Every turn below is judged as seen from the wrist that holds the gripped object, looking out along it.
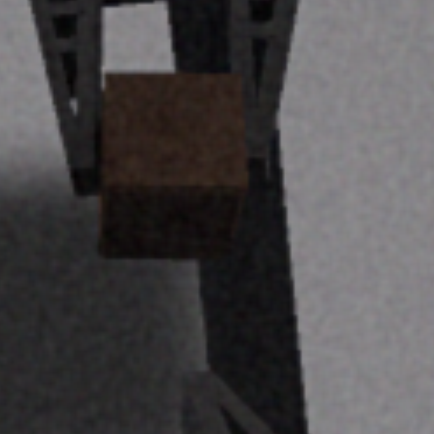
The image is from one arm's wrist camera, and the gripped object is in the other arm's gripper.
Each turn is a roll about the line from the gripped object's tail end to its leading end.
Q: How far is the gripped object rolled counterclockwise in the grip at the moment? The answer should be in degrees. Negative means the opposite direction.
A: 8
